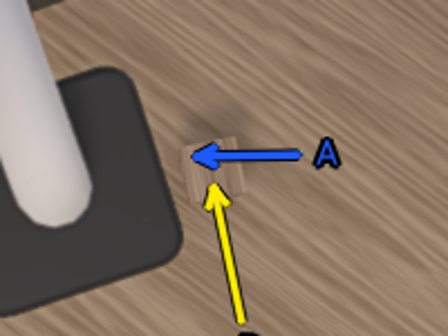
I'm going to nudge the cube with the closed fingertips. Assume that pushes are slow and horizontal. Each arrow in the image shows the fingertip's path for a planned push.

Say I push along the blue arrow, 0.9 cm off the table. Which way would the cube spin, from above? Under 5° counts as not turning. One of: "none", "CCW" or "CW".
CCW
